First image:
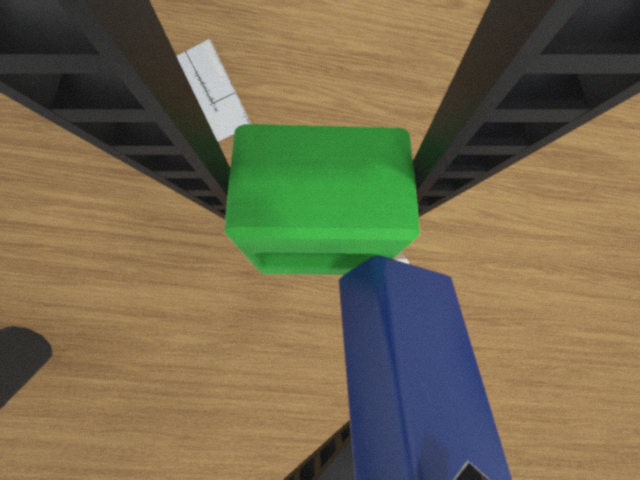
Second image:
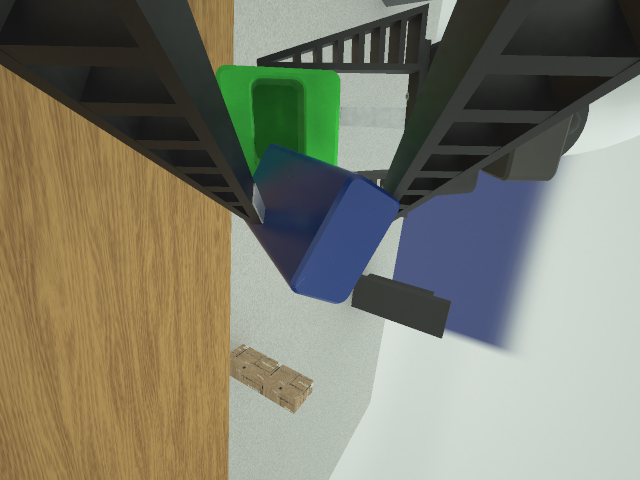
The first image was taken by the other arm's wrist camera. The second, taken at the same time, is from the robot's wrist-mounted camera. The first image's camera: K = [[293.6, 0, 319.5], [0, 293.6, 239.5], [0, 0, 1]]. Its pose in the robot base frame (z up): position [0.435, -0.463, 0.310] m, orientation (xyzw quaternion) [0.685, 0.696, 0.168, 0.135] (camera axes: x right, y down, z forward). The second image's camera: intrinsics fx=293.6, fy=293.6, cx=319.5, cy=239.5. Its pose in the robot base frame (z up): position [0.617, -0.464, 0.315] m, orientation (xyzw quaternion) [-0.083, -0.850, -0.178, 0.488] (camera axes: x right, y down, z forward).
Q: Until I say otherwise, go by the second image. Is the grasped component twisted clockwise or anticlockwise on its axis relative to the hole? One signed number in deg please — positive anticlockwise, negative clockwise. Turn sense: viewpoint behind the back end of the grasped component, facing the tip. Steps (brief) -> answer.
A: Across its tip, its midline runs from (256, 218) to (288, 154)
Matched to the hole, that would run from (273, 220) to (270, 149)
So it's rolled about 30° clockwise
So: -30
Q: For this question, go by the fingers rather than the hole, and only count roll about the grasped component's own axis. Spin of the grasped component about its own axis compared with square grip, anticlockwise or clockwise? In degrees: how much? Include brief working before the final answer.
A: Across its tip, its midline runs from (256, 218) to (288, 154)
Square in the fingers, that would run from (273, 220) to (270, 149)
So it's rolled about 31° clockwise
So: Clockwise, 31 deg
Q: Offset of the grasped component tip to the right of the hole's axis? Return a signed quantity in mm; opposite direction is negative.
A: -5.7
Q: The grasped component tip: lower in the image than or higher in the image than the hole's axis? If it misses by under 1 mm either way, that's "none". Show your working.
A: Tip at (271, 186), hole at (279, 125)
Gap along the axis ≈ 4.5 mm
Pushed straight in, it lands at (271, 185)
Its miss has a component of 59.1 px toward the bottom of the picture
Scale that way ≈ 1.94 px/mm
Offset = 59.1 / 1.94 = 30.5 mm
So: Lower
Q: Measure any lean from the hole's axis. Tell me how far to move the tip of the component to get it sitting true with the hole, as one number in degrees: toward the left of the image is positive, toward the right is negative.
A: -15°
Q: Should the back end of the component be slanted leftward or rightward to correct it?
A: It should be slanted leftward.
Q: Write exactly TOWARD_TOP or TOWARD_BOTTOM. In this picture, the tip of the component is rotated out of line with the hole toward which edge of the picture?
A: TOWARD_TOP
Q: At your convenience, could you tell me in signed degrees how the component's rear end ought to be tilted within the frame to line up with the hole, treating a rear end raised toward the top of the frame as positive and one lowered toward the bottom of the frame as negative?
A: +2°
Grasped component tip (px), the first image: (395, 277)
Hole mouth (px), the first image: (316, 262)
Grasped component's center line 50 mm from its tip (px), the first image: (424, 431)
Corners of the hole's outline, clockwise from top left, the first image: (251, 253), (382, 254), (367, 269), (263, 268)
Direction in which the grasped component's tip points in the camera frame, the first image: [-0.04, -0.85, 0.52]
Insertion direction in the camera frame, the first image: [0.00, -0.96, 0.28]
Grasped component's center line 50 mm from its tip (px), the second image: (309, 215)
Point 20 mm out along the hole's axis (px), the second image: (281, 126)
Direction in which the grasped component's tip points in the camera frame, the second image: [-0.43, -0.38, 0.82]
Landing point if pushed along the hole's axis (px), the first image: (394, 265)
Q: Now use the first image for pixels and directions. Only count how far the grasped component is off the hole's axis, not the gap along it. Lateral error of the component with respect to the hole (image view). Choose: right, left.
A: Right
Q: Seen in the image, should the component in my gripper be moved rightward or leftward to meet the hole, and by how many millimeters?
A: Leftward, 29.3 mm
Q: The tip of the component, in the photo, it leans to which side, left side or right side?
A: left
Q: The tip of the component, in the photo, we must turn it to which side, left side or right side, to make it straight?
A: right
